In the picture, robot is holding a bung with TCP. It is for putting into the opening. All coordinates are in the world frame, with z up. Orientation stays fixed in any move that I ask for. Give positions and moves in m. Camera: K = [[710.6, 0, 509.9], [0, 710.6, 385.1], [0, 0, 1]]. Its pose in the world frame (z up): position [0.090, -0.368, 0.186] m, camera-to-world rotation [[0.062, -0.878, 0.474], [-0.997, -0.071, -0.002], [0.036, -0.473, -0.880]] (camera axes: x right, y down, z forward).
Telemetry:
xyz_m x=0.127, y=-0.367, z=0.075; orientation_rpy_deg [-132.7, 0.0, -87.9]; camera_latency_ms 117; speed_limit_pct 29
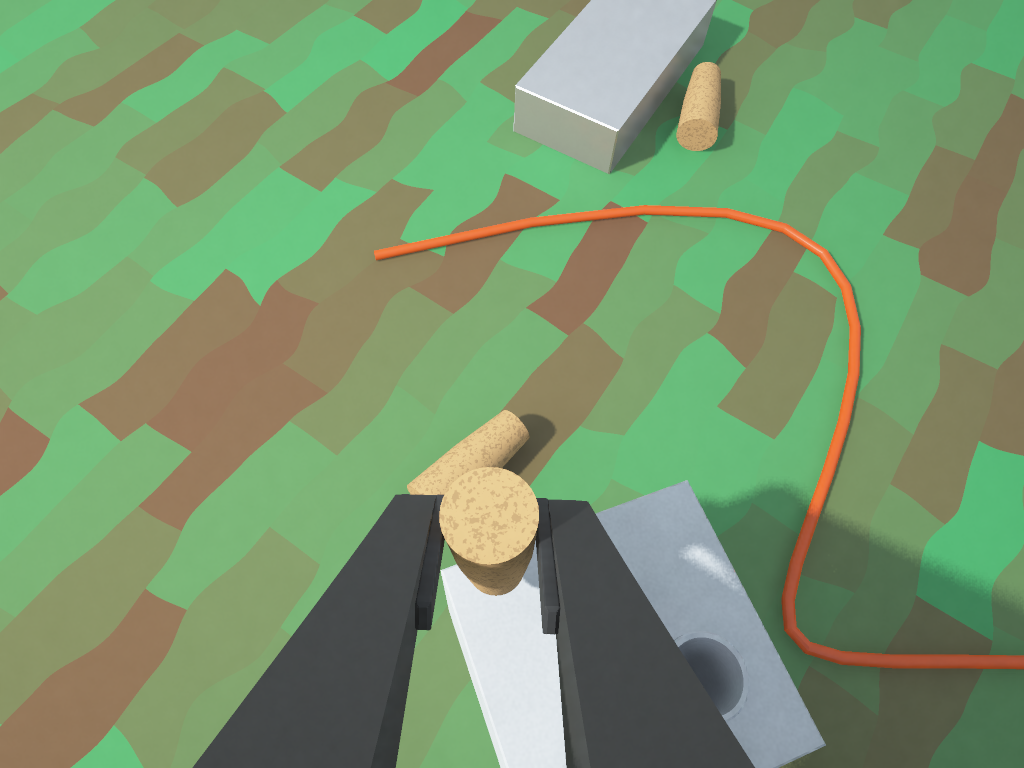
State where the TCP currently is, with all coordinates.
x=0.127, y=-0.367, z=0.075
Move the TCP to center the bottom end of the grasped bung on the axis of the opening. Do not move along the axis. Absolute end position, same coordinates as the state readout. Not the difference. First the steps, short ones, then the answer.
Now at x=0.127, y=-0.367, z=0.075
Move by x=-0.015, y=-0.041, z=0.000
x: 0.127 - 0.015 = 0.112
y: -0.367 - 0.041 = -0.408
z: 0.075 + 0.000 = 0.075
Answer: x=0.112, y=-0.408, z=0.075
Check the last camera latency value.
117 ms
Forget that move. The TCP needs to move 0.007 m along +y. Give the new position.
x=0.127, y=-0.360, z=0.075
